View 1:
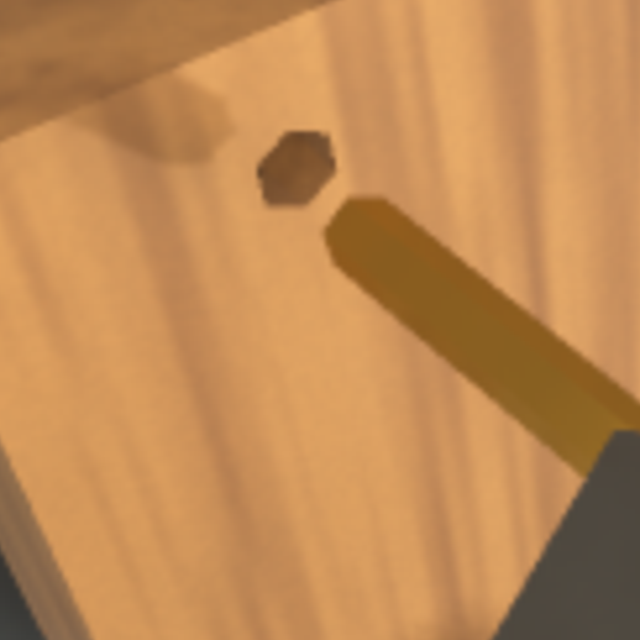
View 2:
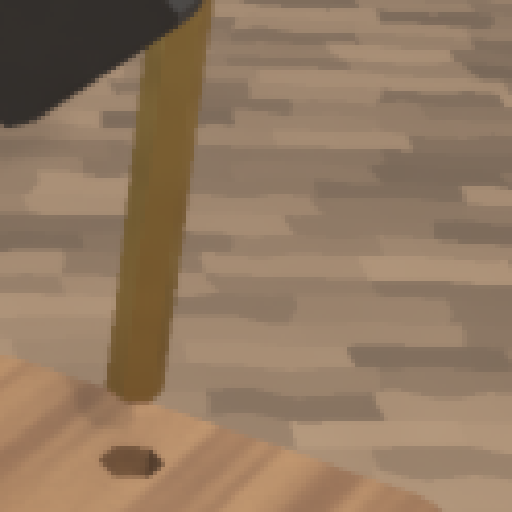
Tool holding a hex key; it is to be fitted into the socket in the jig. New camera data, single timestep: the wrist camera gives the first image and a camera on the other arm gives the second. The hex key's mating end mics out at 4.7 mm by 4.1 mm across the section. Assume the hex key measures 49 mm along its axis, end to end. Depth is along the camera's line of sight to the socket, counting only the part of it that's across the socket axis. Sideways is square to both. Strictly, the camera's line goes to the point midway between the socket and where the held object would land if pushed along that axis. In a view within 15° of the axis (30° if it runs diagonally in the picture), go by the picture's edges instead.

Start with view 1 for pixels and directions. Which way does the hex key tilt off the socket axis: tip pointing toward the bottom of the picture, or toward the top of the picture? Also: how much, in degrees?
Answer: down, 3°
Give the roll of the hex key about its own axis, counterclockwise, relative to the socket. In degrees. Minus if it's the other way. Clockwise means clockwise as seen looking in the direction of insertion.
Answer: 5
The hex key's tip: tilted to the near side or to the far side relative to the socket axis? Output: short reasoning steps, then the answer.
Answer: Tip at (355, 228)
20 mm back along its center line: (578, 412)
If it were straight, that would be at (577, 438)
The difference has a component of 16.4 px to the near side
At about 11.29 px/mm, that's 16.4 / 11.29 = 1.5 mm
Its tail end leans asin(1.5 / 20) = 4° that way, so its tip points to the far side
=> far side
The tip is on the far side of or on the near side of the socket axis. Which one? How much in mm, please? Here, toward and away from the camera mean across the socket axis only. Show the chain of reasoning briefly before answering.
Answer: View 1: tip at (355, 228), socket at (297, 169)
View 2: tip at (134, 392), socket at (131, 461)
Let g be the gap along the axis, d the offset away from view 1's camera, and s the offset downward in view 1
s ≈ 0.2 mm
In view 1 it looks 4.3 mm out along the axis: 0.7 g + 0.71 d = 4.3
In view 2 it looks 5.6 mm out along the axis: 0.85 g - 0.52 d + 0.01 s = 5.6
Solving: g = 6.4 mm, d = -0.3 mm
=> near side, 0.3 mm
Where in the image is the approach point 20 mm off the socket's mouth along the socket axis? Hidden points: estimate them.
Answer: (506, 367)
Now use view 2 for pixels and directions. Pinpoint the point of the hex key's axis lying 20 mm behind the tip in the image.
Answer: (162, 160)
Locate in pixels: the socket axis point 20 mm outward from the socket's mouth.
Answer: (145, 243)
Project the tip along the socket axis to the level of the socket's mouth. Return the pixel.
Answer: (129, 459)
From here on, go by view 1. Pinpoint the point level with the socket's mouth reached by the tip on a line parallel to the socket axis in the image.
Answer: (292, 169)
